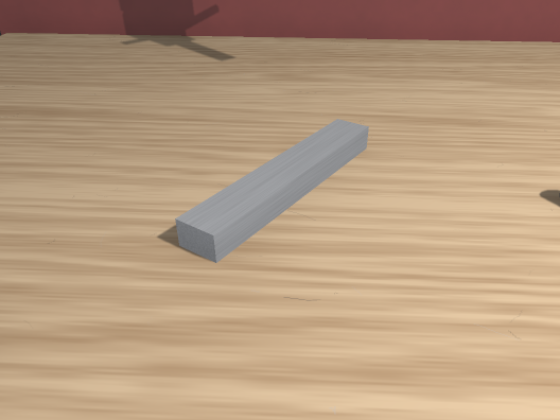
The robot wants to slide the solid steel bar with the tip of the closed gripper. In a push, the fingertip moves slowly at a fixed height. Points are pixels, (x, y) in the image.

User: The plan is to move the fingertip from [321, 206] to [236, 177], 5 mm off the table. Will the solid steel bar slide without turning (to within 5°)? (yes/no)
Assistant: no
